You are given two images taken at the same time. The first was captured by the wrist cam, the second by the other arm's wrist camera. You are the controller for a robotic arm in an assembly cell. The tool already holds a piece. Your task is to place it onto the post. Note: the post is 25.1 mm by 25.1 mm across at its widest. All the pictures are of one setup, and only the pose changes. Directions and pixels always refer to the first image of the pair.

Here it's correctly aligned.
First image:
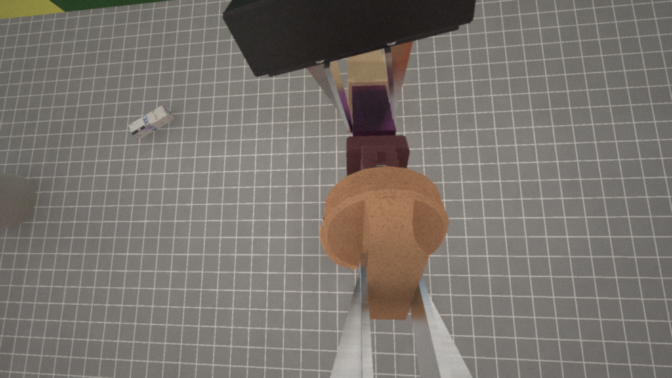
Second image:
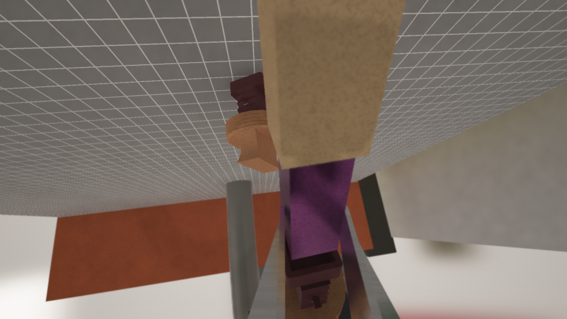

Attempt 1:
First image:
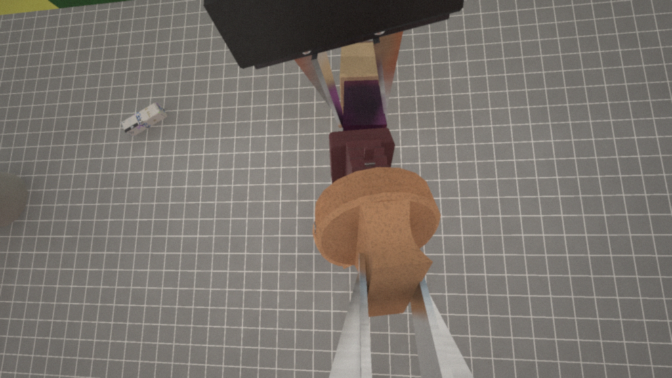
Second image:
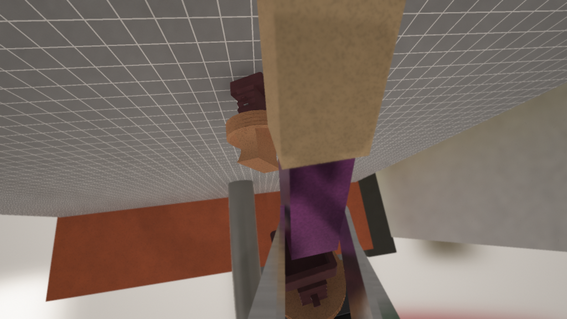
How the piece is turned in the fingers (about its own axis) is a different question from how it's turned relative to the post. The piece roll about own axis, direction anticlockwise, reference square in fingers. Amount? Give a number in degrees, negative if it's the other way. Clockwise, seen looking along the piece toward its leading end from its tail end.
-1.8
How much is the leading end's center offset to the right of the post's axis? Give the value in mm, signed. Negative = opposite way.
-4
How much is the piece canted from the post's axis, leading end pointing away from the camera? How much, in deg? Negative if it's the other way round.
-5.4
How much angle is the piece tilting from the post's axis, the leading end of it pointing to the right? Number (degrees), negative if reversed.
-7.0
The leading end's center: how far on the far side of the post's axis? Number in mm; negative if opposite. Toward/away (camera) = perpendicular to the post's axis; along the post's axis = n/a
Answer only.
-1
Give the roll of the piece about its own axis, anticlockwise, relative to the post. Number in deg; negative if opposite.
-1.5
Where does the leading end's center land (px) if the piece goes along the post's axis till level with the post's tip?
(357, 142)
